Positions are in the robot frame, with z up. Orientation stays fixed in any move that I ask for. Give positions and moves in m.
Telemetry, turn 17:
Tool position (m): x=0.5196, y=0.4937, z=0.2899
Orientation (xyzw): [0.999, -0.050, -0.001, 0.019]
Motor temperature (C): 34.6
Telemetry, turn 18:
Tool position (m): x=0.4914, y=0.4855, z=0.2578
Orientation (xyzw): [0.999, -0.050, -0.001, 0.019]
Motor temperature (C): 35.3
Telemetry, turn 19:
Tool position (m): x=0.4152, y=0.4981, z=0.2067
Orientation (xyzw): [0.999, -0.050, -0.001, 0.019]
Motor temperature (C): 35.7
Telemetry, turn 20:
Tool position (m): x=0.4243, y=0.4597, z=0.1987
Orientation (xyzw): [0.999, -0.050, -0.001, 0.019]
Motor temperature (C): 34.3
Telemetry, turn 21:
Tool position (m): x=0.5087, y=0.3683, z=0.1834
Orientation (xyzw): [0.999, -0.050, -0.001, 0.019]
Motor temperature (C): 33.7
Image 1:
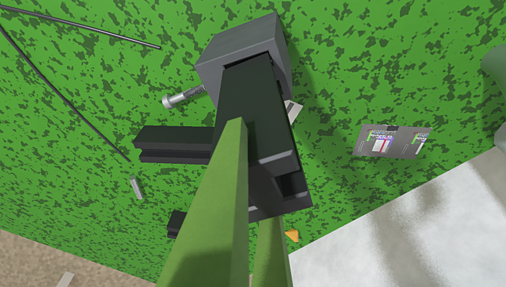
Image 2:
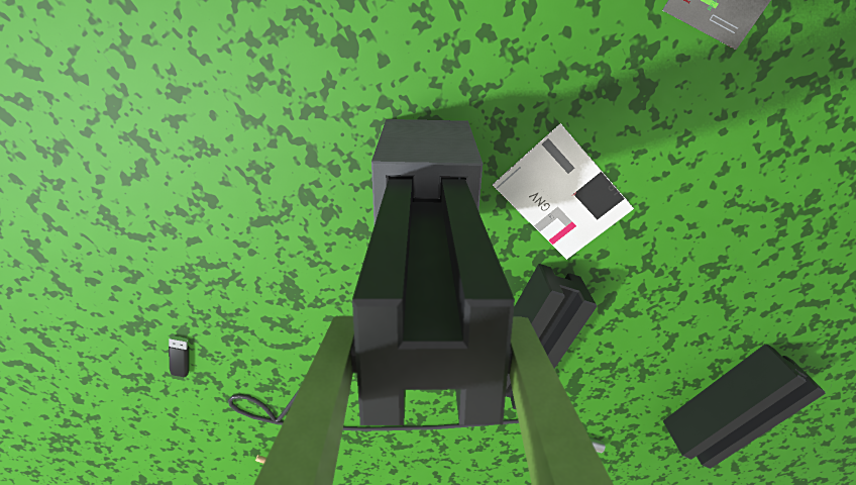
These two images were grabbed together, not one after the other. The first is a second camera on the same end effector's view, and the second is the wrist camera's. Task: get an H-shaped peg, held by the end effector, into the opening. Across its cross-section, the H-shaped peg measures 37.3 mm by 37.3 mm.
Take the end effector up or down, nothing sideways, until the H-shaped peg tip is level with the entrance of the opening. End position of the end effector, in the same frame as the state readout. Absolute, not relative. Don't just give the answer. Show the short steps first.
Now at x=0.5087, y=0.3683, z=0.1834
Move by x=0.0000, y=0.0000, z=-0.0026
x: 0.5087 + 0.0000 = 0.5087
y: 0.3683 + 0.0000 = 0.3683
z: 0.1834 - 0.0026 = 0.1808
=> x=0.5087, y=0.3683, z=0.1808

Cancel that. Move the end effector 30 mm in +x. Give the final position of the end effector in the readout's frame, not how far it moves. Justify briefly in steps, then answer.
Now at x=0.5087, y=0.3683, z=0.1834
Move by x=0.0300, y=0.0000, z=0.0000
x: 0.5087 + 0.0300 = 0.5387
y: 0.3683 + 0.0000 = 0.3683
z: 0.1834 + 0.0000 = 0.1834
=> x=0.5387, y=0.3683, z=0.1834
